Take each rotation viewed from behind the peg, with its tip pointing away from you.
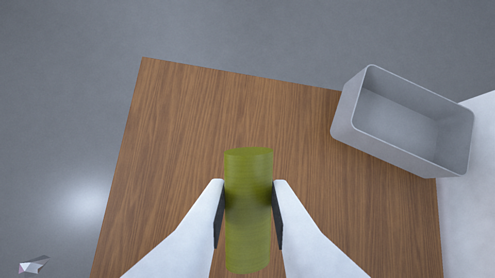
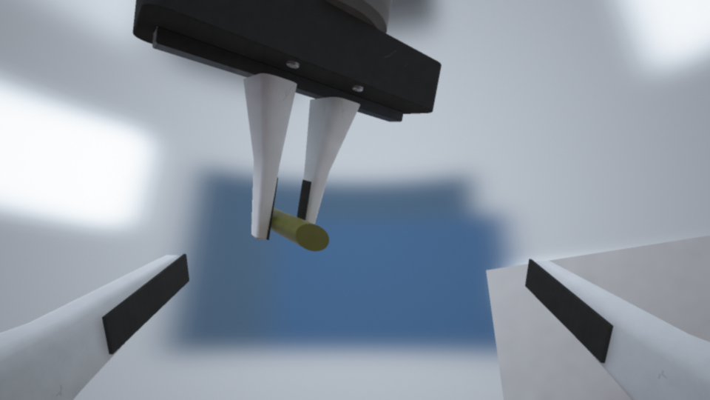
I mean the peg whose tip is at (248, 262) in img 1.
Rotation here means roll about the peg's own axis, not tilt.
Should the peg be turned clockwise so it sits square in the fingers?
Yes
